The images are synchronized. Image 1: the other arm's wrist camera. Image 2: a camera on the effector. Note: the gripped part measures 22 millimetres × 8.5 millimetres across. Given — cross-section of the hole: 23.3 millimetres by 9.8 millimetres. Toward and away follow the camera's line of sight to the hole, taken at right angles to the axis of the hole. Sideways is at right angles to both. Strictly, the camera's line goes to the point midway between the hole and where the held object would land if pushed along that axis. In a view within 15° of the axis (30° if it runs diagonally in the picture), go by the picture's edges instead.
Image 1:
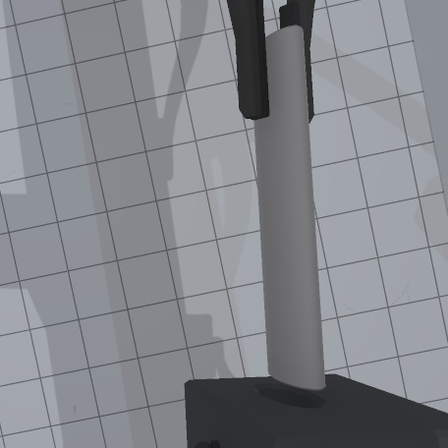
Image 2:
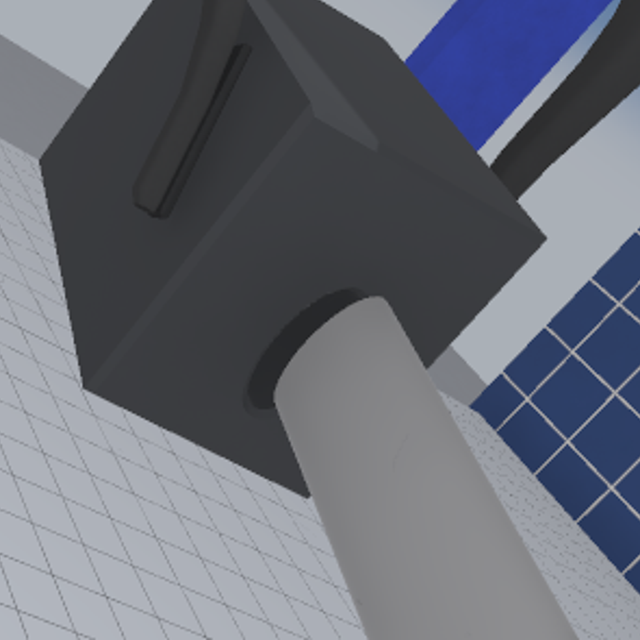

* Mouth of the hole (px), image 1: [287, 394]
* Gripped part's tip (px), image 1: [295, 380]
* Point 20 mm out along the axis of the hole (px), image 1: [282, 305]
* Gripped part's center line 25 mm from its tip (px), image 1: [288, 266]
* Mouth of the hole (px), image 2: [305, 355]
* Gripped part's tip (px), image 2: [329, 352]
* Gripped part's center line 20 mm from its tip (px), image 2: [374, 448]
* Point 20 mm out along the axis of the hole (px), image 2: [347, 448]
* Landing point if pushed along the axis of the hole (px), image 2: [321, 335]
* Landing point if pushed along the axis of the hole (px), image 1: [296, 398]

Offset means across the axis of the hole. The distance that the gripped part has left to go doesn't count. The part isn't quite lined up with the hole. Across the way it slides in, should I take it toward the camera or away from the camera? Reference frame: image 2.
away

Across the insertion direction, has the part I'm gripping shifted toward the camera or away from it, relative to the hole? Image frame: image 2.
It has shifted toward the camera.

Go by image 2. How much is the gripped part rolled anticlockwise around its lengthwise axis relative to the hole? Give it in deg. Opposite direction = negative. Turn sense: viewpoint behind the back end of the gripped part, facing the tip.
-2

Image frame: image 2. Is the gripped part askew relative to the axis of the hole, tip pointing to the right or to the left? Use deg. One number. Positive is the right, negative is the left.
0

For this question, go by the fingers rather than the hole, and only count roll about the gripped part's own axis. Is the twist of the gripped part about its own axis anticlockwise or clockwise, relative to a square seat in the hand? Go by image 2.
Clockwise

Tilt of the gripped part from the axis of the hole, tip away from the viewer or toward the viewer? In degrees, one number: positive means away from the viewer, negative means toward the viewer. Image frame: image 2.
0
